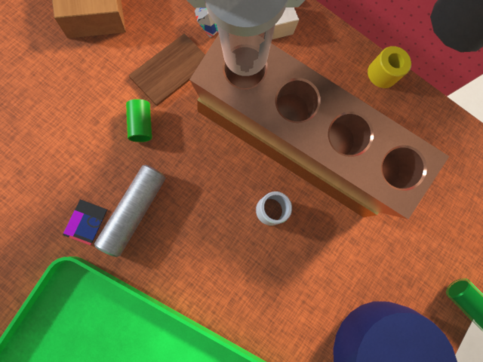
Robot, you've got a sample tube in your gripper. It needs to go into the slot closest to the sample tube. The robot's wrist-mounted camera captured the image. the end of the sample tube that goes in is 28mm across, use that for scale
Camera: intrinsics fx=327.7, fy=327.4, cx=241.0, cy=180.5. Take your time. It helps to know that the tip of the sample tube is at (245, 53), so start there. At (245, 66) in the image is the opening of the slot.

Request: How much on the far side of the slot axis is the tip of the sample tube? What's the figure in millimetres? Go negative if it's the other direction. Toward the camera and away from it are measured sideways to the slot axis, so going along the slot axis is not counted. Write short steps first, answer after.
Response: Tip at (245, 53), slot at (245, 66)
Gap along the axis ≈ 21.0 mm
Pushed straight in, it lands at (245, 65)
Its miss has a component of 1.6 px away from the camera
Scale that way ≈ 1.45 px/mm
Offset = 1.6 / 1.45 = 1.1 mm
Final answer: +1.1
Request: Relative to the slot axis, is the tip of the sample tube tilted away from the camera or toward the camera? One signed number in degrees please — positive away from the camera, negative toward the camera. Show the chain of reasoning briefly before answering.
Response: Tip at (245, 53)
50 mm back along its center line: (245, 19)
If it were straight, that would be at (245, 12)
The difference has a component of 7.0 px toward the camera
At about 2.12 px/mm, that's 7.0 / 2.12 = 3.3 mm
Its tail end leans asin(3.3 / 50) = 4° that way, so its tip points away from the camera
Final answer: +4
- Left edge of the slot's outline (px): (224, 67)
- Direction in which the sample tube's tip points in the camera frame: [0.01, -0.07, 1.00]
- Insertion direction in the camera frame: [0.01, 0.00, 1.00]
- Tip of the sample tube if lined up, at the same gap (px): (244, 55)
